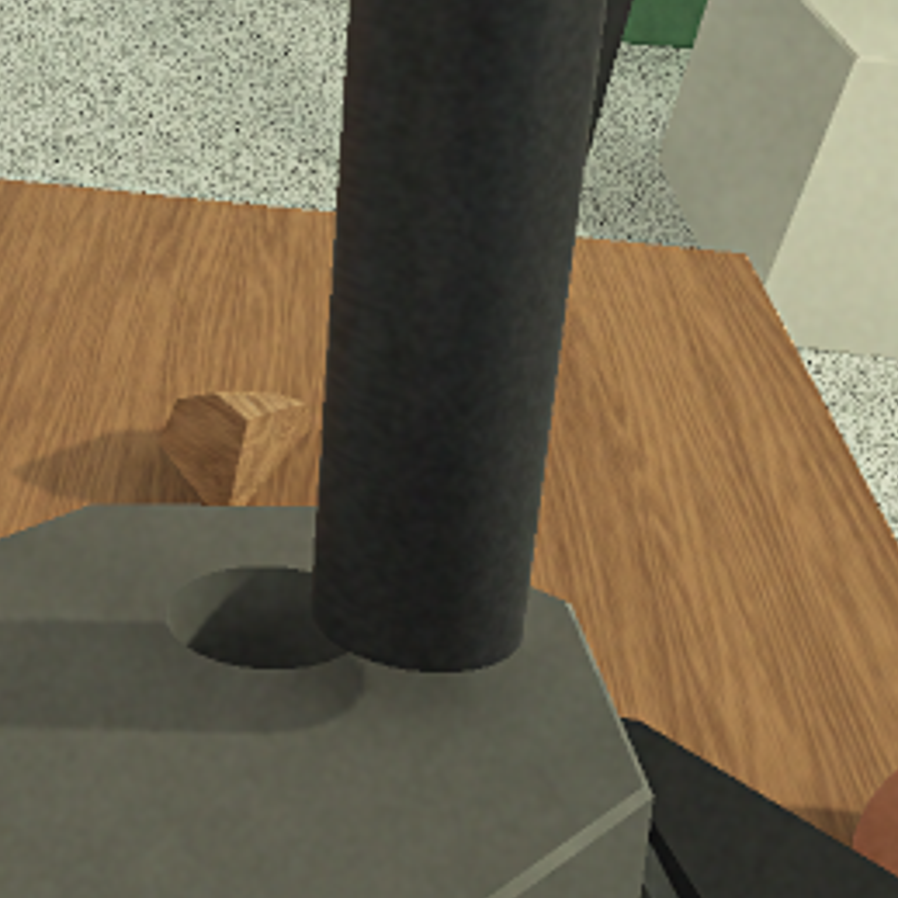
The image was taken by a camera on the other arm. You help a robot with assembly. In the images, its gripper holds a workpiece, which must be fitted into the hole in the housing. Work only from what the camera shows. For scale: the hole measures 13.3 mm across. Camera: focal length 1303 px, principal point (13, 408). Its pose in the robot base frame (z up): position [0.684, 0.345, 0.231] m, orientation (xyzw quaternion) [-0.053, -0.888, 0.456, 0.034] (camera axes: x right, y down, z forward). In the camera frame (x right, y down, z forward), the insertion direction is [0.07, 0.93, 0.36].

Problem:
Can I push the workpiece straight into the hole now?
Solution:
Not yet. Swing the workpiece's back end 2.4 deg left, pivoting on its tip. Move the workpiece 8.9 mm left and 6.4 mm away from the camera. Then push it straight in.
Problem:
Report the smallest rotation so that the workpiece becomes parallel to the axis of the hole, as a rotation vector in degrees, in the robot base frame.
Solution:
[0, 2, 1]
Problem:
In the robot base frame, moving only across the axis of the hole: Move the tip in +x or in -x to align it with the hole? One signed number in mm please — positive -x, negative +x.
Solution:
-6.1
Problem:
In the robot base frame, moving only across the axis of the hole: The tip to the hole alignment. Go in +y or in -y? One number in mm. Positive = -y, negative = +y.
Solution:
8.7
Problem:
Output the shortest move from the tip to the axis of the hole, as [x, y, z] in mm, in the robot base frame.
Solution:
[6.1, -8.7, -2.6]
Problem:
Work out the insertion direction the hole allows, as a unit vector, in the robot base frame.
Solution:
[-0.05, 0.26, -0.97]
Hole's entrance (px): (266, 614)
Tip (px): (414, 617)
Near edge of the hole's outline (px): (260, 669)
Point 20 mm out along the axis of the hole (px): (266, 324)
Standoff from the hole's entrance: 4.1 mm
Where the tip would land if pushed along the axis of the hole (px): (411, 677)
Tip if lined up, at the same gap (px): (266, 558)
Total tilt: 2.5 deg
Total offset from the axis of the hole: 10.9 mm
